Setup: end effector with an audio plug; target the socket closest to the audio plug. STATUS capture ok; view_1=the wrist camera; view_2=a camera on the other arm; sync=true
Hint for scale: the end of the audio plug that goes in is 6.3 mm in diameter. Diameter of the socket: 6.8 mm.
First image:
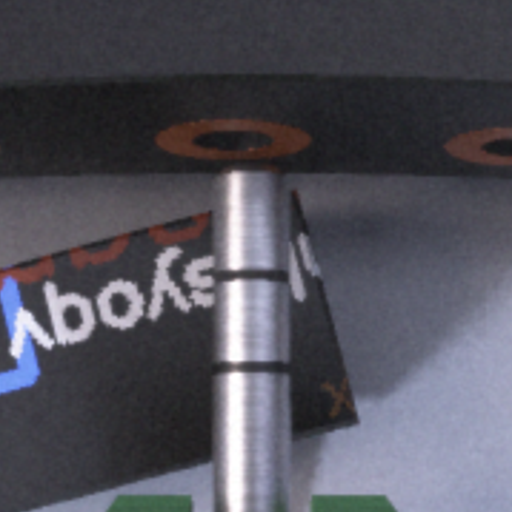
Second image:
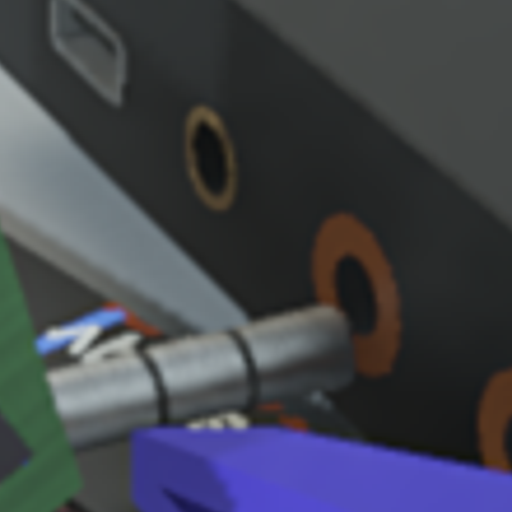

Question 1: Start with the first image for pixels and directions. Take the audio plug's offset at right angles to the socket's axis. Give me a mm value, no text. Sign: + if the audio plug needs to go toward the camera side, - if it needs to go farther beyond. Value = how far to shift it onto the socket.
3.1

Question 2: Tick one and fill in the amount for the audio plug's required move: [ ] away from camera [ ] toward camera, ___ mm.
Toward camera, 3.1 mm

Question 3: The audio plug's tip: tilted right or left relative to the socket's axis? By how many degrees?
0 degrees

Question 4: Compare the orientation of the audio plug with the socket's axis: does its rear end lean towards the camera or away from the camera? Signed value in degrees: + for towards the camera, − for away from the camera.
0

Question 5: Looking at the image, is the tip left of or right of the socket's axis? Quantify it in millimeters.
1.5 mm right

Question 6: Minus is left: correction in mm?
-1.5 mm
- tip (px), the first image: [251, 169]
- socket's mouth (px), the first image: [233, 140]
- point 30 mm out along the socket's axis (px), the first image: [232, 507]
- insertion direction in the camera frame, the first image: [0.00, -1.00, -0.08]
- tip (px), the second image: [344, 343]
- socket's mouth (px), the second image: [356, 295]
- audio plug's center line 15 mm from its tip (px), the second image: [168, 386]
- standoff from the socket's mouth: 1.7 mm
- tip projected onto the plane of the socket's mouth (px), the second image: [363, 338]
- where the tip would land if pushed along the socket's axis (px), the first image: [251, 149]
